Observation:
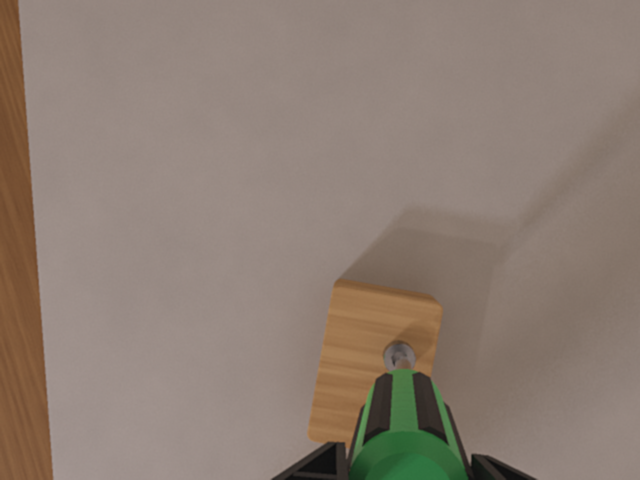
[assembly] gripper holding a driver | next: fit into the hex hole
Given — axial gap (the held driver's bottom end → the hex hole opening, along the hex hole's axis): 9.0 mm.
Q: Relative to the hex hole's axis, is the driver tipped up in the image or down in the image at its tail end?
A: up

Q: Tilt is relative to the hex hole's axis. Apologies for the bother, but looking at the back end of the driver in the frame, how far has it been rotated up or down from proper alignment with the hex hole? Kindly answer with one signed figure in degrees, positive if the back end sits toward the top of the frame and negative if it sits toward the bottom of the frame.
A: +5°

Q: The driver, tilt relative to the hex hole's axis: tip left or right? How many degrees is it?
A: right, 5 degrees

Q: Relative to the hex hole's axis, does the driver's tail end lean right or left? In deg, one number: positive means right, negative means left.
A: -5

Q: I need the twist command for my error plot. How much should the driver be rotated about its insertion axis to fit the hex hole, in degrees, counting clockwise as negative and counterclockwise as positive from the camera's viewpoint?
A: -6°

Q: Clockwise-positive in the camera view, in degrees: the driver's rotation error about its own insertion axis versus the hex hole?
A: -6°

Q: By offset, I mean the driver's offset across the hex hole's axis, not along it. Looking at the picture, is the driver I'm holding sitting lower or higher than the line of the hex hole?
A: higher

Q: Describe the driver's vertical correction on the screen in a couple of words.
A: Move it down
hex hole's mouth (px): (399,359)
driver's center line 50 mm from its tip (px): (403,387)
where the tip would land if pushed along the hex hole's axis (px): (401,358)
